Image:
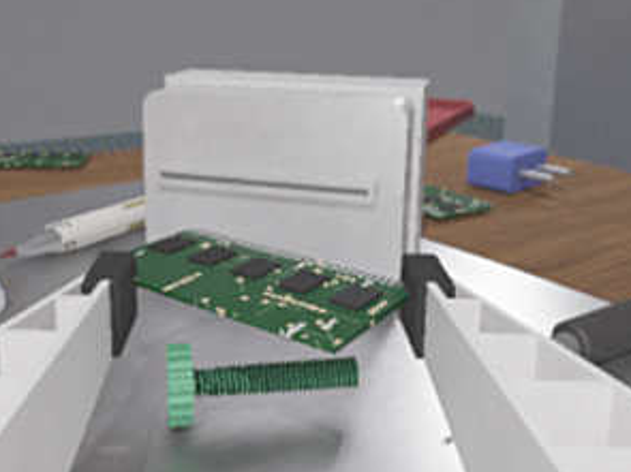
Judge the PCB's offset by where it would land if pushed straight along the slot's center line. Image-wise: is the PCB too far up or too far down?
Too far down

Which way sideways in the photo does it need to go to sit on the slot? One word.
left

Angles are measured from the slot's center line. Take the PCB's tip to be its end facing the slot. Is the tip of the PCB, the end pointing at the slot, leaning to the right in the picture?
Yes
